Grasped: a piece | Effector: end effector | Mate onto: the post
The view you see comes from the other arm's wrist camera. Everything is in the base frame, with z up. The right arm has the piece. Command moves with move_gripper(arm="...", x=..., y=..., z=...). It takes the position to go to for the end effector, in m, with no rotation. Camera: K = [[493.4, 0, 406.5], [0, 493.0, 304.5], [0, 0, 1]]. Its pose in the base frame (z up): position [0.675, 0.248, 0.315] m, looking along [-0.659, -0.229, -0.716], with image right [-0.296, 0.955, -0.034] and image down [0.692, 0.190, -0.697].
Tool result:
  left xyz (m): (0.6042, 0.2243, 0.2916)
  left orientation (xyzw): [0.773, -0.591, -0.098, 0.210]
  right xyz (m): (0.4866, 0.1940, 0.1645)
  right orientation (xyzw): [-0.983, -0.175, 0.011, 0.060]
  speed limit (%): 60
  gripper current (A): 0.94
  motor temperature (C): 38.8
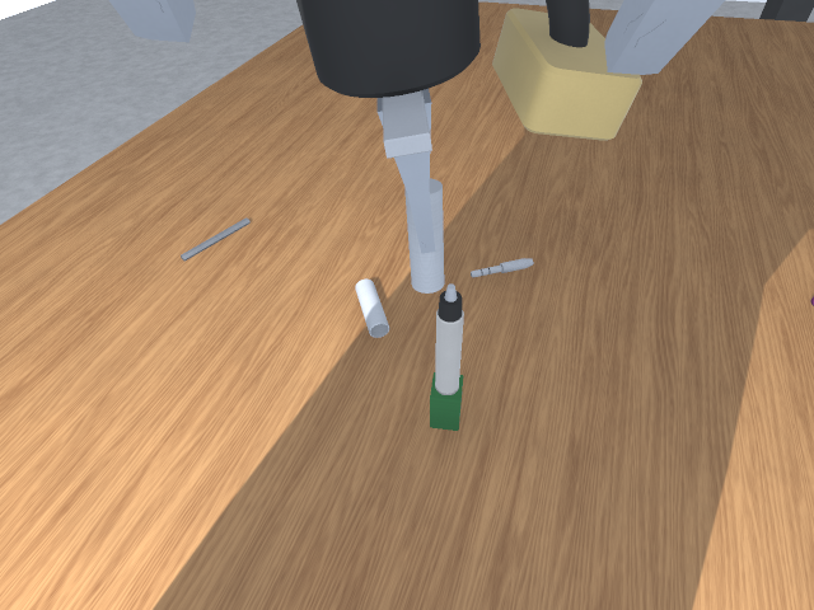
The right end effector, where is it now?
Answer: (0.4866, 0.1940, 0.1645)

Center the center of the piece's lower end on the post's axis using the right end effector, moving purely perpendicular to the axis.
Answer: move_gripper(arm="right", x=0.4822, y=0.2057, z=0.1645)
